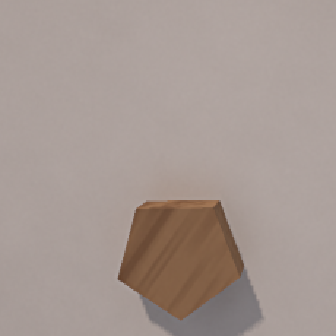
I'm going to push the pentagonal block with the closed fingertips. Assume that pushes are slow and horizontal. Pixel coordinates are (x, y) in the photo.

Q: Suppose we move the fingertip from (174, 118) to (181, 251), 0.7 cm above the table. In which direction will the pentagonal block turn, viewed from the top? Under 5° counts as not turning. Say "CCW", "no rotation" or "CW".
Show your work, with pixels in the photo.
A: In the photo, it goes mostly down.
The center of mass is at (181, 253).
The push's line passes through the center of mass.
Pushing down, through the center of mass, slides it with almost no turn.
Answer: no rotation
